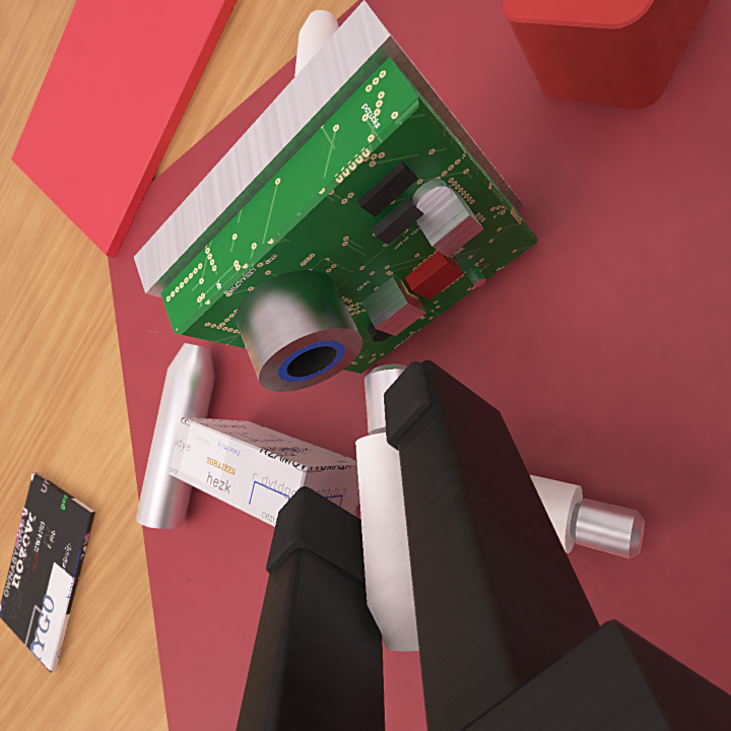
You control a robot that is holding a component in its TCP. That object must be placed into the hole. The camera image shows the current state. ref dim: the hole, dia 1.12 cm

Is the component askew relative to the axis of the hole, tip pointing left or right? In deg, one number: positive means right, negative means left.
21
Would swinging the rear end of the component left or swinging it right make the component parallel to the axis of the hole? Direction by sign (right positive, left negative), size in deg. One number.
21
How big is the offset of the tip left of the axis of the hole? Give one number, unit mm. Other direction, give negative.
-14
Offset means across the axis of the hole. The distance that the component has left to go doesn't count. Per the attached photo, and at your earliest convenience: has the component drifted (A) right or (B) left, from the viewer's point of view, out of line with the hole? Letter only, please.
A
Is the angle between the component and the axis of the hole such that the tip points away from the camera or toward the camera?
Toward
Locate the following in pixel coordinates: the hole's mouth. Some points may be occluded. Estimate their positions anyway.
x=312, y=361
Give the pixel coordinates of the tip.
x=389, y=370
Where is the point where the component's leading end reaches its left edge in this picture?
x=371, y=372
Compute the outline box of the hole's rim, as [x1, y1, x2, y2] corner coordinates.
[286, 346, 336, 376]
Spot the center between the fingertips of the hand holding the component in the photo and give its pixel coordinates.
x=385, y=470
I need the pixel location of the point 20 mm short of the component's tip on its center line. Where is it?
x=399, y=471
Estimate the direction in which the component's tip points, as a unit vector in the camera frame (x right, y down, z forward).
[-0.07, -0.94, 0.32]
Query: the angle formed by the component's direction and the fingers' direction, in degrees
47
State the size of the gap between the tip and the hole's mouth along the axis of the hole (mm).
10
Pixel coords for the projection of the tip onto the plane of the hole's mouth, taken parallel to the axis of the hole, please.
x=369, y=330
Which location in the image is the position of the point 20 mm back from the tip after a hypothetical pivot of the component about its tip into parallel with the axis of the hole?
x=435, y=459
